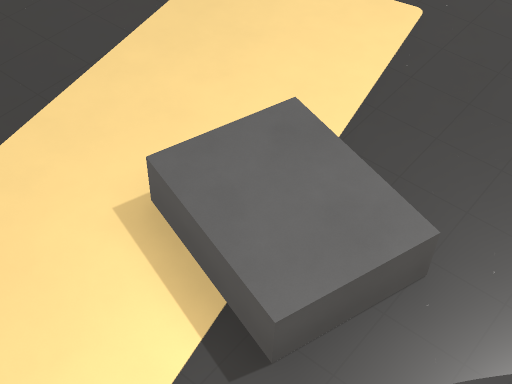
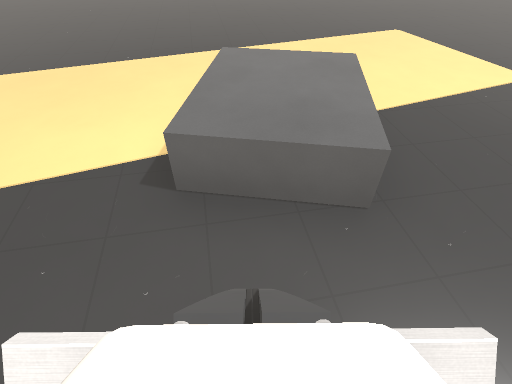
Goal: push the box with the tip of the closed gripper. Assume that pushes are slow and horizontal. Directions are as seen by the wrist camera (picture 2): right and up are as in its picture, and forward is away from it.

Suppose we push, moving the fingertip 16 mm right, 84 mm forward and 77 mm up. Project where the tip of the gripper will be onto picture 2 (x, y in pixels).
[276, 140]

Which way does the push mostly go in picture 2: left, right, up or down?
up

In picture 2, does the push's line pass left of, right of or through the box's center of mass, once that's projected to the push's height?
Through it

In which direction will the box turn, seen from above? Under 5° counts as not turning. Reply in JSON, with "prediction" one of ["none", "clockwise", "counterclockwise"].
{"prediction": "none"}

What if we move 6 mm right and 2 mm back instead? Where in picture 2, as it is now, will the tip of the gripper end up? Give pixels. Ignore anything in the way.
[267, 295]

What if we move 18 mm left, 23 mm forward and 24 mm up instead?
[215, 226]
